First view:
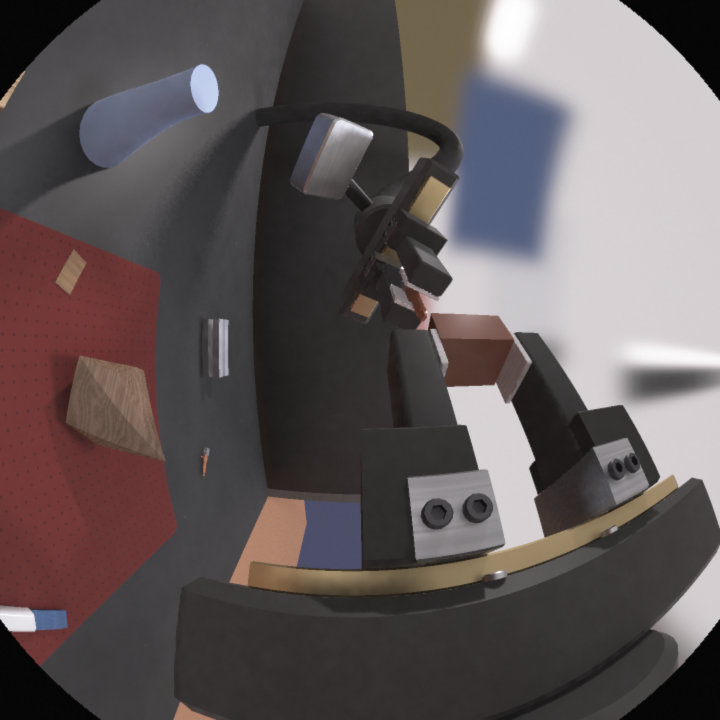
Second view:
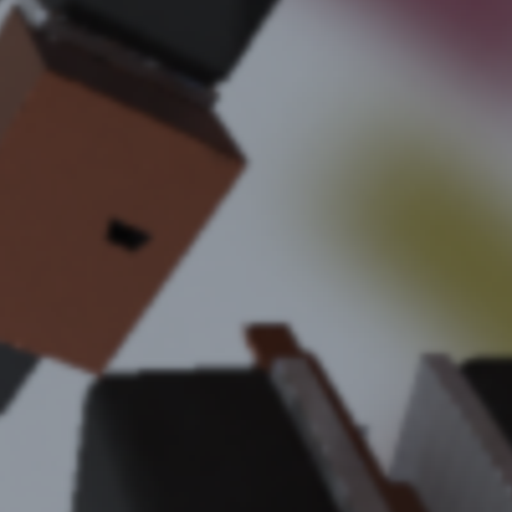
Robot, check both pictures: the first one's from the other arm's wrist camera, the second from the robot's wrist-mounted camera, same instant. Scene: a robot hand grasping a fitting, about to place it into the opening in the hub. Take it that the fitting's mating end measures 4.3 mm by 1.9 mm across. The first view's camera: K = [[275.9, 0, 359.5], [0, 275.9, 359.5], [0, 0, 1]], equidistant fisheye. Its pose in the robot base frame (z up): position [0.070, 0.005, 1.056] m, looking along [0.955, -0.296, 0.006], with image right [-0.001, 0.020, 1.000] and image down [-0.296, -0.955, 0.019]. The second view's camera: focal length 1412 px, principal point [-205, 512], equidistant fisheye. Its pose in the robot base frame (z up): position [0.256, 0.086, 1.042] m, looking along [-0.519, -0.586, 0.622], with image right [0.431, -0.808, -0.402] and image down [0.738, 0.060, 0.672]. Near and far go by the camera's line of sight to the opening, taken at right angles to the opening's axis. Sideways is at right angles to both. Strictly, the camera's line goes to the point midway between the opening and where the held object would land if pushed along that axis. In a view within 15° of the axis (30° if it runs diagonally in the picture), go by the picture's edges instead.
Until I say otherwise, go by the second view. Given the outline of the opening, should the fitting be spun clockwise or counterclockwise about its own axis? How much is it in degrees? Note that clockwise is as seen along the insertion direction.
Unclear from this view: probably between 38° clockwise and 6° clockwise. I'd look again from closer, or from another side.
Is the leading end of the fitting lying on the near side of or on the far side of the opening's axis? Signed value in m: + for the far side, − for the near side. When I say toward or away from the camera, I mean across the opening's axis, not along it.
-0.0023
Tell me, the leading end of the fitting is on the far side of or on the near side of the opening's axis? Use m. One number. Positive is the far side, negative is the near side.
-0.0023
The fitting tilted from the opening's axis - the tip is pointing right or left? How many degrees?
Can't tell exactly from this view: somewhere between 18° left and 11° right. I'd look again from closer, or from another side.
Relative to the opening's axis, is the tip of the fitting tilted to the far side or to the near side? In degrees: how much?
Unclear from this view: probably between 25° to the near side and 9° to the far side. A closer look or another angle would help.
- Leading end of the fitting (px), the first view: [424, 318]
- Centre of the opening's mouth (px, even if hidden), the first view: [452, 347]
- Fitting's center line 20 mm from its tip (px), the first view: [415, 298]
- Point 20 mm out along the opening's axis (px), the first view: [441, 320]
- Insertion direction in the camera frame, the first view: [0.01, 0.67, -0.74]
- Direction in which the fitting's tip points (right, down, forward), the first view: [0.06, 0.69, -0.72]
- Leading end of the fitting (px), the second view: [262, 331]
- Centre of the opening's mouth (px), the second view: [126, 236]
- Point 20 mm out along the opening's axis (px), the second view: [179, 354]
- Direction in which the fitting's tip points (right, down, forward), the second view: [-0.06, -0.64, 0.76]
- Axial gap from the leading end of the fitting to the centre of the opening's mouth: 0.0247 m
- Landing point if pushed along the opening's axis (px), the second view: [184, 186]
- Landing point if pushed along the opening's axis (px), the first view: [435, 351]
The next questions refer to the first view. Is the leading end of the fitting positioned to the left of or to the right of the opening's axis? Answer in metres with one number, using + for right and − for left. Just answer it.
-0.0077
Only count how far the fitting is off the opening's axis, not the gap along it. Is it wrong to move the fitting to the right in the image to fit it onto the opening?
No
